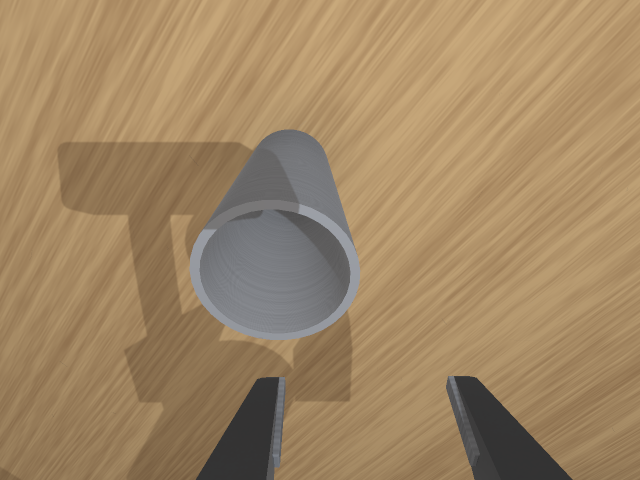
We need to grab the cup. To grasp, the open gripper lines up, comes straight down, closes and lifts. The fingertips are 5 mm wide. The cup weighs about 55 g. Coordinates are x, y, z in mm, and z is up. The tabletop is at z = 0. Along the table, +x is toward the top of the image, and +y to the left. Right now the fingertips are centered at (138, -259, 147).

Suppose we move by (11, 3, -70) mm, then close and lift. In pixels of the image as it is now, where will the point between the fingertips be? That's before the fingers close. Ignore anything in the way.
(344, 231)

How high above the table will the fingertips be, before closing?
76 mm

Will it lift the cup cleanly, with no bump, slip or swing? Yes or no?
Yes
